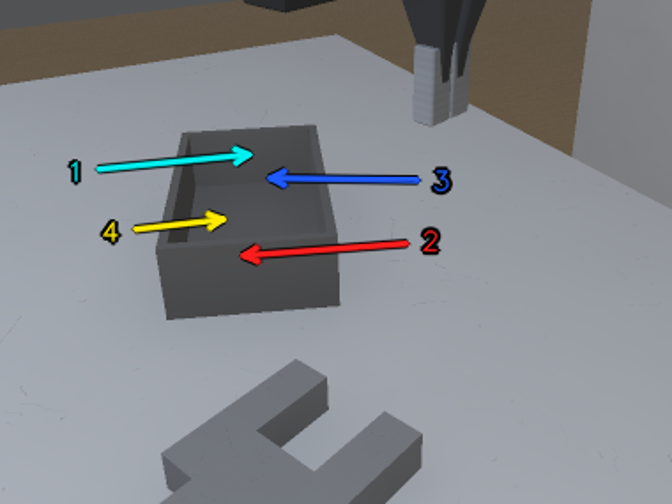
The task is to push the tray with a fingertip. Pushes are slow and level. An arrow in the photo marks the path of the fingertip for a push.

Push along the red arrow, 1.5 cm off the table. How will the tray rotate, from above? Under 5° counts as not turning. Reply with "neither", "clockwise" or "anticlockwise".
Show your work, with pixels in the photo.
The push goes from [406, 243] to [243, 255].
In the photo, it goes mostly left.
The center of mass is at [252, 217]. Projected to the push's height, it's at [251, 211].
The push's line passes below the center of mass.
Pushing left, below the center of mass, turns it clockwise.
Answer: clockwise
